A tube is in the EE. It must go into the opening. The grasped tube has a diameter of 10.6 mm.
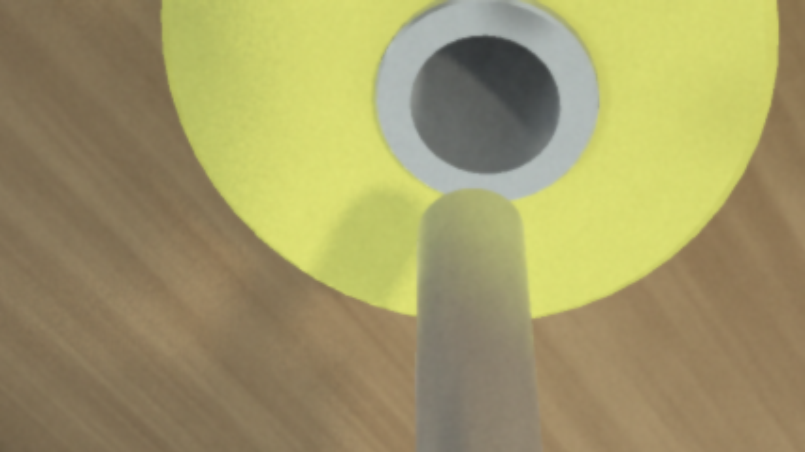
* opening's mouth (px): (484, 107)
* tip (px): (470, 234)
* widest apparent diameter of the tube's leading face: 107 px
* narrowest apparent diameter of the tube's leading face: 89 px
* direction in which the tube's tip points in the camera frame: [0.04, -0.74, 0.67]
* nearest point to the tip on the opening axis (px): (454, 241)
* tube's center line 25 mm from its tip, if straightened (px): (435, 399)
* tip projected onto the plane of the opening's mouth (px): (498, 100)
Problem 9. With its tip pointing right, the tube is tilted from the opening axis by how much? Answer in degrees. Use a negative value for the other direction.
-8.2
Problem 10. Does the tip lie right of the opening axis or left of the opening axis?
right
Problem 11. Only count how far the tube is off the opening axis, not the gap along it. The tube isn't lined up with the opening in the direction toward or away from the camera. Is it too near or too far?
Too near
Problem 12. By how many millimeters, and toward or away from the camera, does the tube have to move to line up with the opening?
1.2 mm away from the camera.
